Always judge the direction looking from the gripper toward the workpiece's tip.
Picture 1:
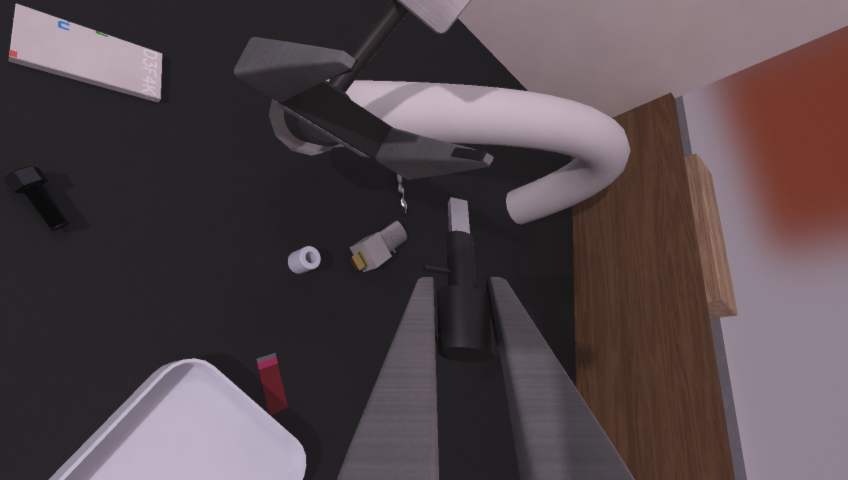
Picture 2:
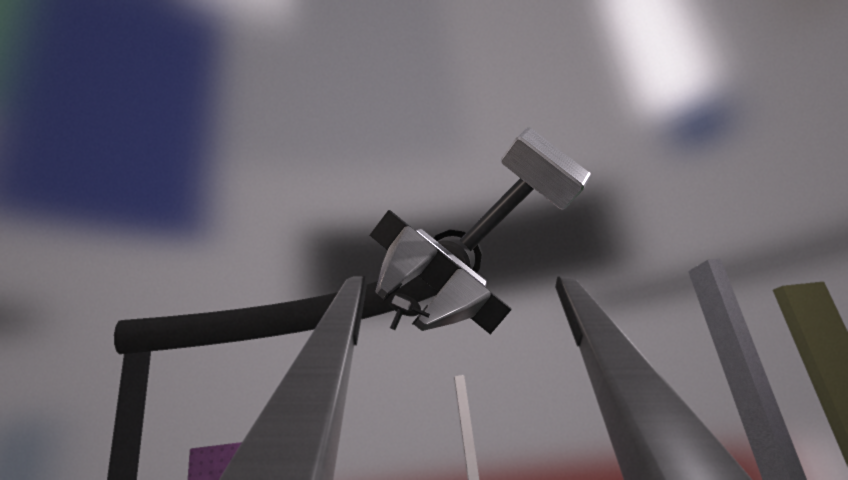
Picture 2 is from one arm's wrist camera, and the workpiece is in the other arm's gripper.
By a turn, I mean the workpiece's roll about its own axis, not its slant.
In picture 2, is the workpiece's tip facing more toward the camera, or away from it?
Toward
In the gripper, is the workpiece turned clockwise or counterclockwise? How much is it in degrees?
Clockwise, 16 degrees
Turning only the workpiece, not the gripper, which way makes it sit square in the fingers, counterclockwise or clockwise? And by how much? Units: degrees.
Counterclockwise, 16 degrees
